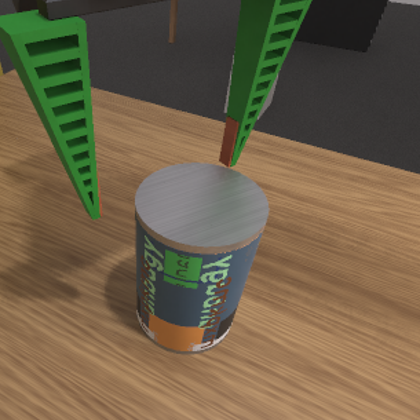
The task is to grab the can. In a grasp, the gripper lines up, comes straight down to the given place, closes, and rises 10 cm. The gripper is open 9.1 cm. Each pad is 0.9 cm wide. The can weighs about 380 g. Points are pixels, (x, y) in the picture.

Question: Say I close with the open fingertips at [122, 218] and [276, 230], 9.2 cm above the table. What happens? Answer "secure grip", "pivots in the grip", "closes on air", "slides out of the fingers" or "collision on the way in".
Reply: secure grip
